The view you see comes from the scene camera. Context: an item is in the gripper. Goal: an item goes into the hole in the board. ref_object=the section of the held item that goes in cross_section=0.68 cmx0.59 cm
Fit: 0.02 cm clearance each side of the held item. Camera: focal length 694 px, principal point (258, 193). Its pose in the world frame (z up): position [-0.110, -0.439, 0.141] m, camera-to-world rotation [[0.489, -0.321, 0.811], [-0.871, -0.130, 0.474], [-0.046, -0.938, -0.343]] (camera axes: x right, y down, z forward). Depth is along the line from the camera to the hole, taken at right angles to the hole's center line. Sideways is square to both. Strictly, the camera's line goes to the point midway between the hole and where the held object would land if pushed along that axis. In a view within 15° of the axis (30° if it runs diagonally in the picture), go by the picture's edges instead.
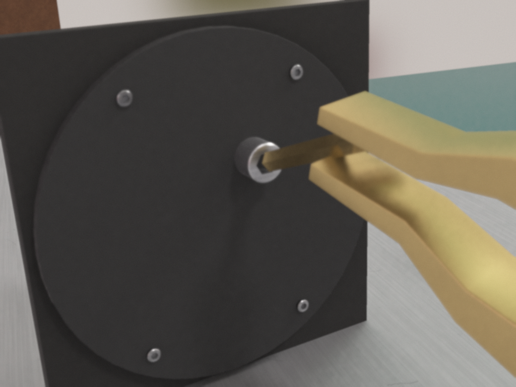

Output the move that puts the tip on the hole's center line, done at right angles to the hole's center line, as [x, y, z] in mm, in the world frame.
[-0.1, 0.1, -1.3]

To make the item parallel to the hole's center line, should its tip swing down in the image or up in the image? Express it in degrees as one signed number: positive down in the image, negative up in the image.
-17

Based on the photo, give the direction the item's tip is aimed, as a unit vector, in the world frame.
[0.50, 0.79, -0.35]

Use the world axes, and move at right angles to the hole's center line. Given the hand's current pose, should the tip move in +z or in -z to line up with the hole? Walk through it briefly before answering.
Move down in the image ≈ 1.2 mm, along [-0.46, 0.28, -0.84]
Move away from the camera ≈ 0.6 mm, along [0.72, -0.44, -0.54]
z: 1.2 × -0.84 + 0.6 × -0.54 = -1.3 mm
Answer: -z

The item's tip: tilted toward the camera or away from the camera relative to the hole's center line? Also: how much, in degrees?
away, 12 degrees

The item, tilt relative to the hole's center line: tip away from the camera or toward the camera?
away

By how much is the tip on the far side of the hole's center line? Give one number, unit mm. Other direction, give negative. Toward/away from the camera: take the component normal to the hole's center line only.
-0.6

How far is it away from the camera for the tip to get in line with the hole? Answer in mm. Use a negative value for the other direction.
0.6
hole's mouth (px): (266, 163)
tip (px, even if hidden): (271, 161)
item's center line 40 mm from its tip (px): (344, 143)
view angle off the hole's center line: 34 degrees
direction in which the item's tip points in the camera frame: [-0.43, 0.07, 0.90]
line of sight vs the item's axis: 28 degrees
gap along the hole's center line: 2.7 mm
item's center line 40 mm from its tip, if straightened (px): (352, 199)
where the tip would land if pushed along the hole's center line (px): (267, 159)
